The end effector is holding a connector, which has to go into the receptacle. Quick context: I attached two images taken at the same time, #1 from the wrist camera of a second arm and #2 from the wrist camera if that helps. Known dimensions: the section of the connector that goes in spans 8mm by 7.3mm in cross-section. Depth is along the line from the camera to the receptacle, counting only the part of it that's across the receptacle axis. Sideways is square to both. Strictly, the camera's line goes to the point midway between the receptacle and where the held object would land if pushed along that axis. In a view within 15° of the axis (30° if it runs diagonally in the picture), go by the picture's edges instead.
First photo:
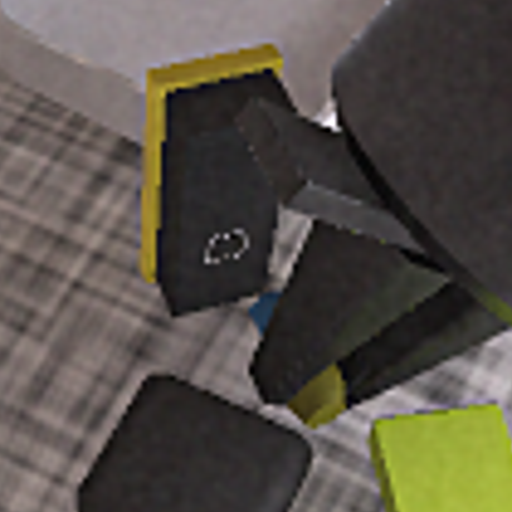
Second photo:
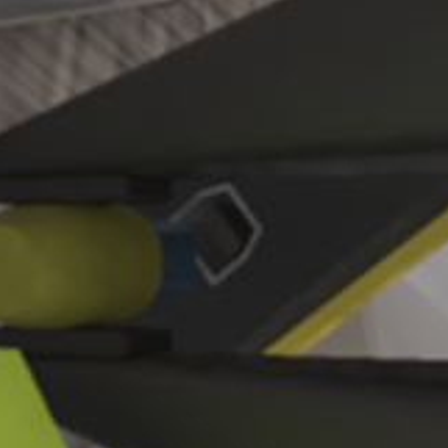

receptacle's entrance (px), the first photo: (226, 246)
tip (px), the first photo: (270, 300)
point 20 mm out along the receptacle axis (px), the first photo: (259, 316)
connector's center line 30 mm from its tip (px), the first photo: (324, 414)
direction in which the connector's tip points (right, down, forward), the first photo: [-0.31, -0.82, 0.49]
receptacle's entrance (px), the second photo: (217, 229)
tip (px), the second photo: (166, 257)
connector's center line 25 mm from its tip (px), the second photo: (27, 268)
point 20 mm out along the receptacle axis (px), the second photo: (129, 233)
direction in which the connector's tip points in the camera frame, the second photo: [0.56, -0.04, 0.82]
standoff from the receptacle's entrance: 17.2 mm
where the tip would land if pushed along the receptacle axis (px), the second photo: (238, 251)
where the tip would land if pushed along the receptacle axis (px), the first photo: (241, 240)
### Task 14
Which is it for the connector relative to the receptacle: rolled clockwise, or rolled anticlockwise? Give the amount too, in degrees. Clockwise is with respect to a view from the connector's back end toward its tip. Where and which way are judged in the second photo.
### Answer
clockwise, 37°
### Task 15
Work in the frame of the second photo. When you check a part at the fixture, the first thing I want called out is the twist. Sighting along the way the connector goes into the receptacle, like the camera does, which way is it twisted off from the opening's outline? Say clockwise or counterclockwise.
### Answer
clockwise
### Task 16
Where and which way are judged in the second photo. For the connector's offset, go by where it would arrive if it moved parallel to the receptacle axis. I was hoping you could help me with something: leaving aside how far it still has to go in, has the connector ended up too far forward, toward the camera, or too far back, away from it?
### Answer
forward
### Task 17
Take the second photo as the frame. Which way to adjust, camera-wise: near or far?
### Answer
Far.
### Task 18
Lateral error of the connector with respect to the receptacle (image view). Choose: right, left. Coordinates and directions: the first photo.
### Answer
Right
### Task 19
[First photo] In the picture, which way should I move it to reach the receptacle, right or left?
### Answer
left
